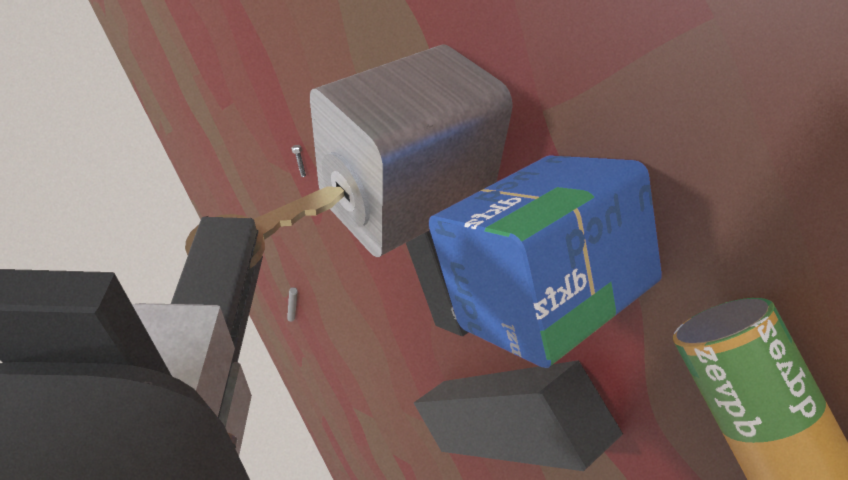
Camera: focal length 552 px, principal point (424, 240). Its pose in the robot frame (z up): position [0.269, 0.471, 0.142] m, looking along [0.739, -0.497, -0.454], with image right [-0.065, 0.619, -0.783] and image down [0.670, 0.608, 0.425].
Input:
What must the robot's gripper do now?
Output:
It's lined up and straight, so slide it straight in.

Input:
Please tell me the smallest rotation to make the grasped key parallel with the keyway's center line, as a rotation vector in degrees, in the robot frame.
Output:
[0, 0, 0]

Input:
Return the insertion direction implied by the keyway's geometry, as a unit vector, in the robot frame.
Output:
[0.00, 0.00, -1.00]

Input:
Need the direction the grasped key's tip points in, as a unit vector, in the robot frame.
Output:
[0.00, 0.00, -1.00]
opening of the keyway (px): (342, 191)
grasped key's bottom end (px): (342, 191)
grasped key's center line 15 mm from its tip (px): (296, 212)
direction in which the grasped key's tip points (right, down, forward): [0.78, -0.43, 0.46]
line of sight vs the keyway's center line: 68°

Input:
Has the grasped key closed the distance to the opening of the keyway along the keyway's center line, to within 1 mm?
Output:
yes
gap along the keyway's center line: 0.2 mm
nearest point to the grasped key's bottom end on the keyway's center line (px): (342, 191)
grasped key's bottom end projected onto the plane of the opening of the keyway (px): (342, 191)
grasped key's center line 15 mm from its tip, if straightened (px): (296, 212)
